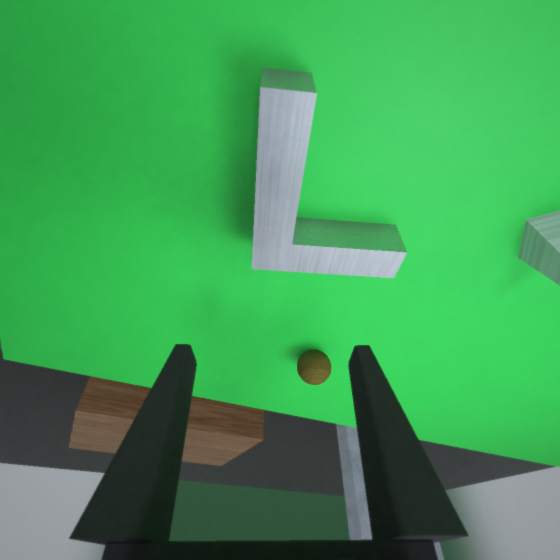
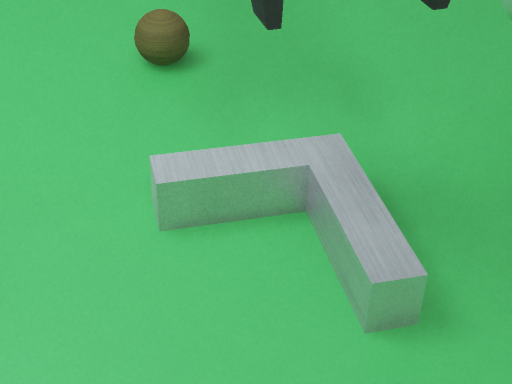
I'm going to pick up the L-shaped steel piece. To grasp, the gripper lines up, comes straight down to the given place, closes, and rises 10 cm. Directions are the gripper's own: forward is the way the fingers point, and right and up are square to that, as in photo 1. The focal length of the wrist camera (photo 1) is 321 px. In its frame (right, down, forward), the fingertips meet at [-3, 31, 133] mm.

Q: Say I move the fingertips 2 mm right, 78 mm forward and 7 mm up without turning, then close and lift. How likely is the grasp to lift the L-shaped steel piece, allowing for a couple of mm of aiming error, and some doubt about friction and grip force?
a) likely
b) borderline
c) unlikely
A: b
